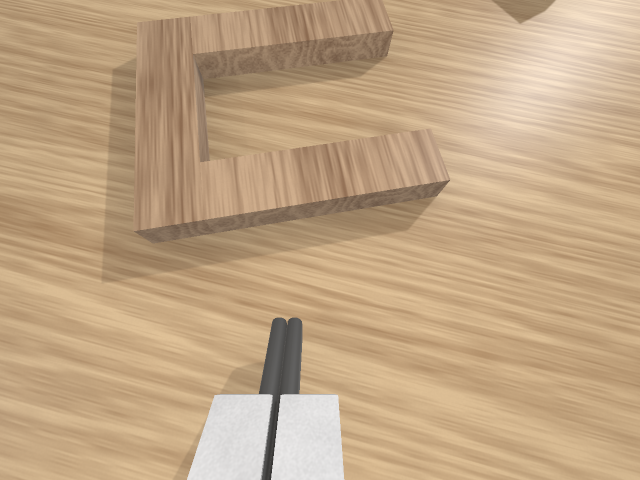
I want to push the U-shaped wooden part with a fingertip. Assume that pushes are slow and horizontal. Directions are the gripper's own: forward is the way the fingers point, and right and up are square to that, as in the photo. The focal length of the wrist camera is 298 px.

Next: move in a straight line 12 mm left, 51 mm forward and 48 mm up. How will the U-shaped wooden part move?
It slides along with almost no turn.

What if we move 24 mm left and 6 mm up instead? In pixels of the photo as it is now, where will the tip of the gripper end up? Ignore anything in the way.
(222, 317)

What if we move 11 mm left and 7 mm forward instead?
(261, 317)
